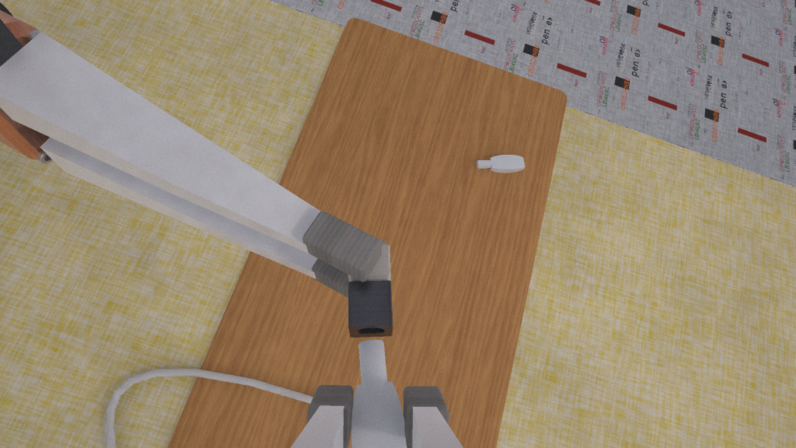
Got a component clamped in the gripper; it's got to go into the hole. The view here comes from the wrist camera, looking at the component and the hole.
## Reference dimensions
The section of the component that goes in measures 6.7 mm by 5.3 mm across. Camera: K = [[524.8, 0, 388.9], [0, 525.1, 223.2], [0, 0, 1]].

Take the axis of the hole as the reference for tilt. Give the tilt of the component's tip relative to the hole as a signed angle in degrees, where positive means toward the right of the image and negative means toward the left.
-3°

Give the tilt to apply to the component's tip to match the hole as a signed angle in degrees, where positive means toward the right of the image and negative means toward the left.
+3°

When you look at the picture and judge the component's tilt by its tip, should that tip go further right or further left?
The tip should go further right.

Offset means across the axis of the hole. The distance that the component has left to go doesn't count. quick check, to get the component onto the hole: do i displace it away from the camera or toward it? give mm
toward the camera, 4.2 mm
